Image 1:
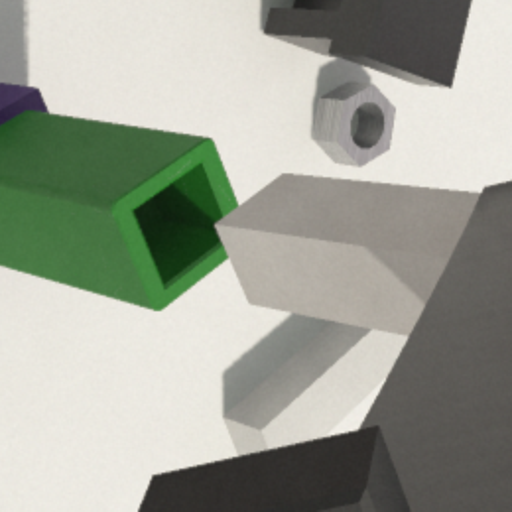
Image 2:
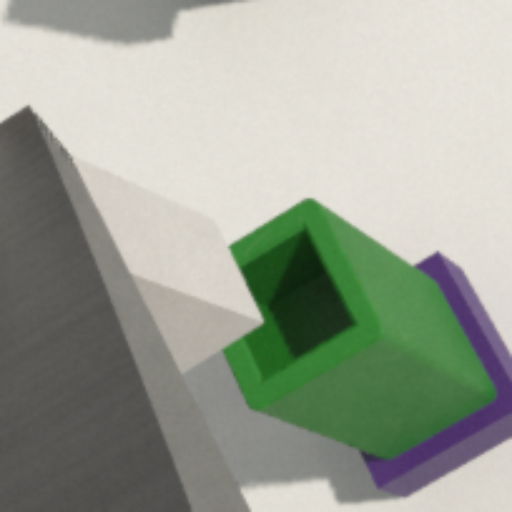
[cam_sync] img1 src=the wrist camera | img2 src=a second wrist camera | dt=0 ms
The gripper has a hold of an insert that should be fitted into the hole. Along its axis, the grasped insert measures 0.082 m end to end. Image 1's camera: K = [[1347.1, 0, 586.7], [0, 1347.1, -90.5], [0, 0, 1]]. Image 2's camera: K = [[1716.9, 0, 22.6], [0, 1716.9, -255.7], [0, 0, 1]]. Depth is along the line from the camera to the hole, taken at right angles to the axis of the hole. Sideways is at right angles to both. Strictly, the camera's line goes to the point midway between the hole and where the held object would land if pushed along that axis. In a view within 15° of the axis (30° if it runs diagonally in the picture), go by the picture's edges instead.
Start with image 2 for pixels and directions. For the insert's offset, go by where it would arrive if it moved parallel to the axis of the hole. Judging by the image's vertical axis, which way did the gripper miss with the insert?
Down
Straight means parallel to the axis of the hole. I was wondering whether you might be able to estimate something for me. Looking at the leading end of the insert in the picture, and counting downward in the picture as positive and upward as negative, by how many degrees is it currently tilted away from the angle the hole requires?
-2.4°
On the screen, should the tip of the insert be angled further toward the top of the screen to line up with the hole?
No
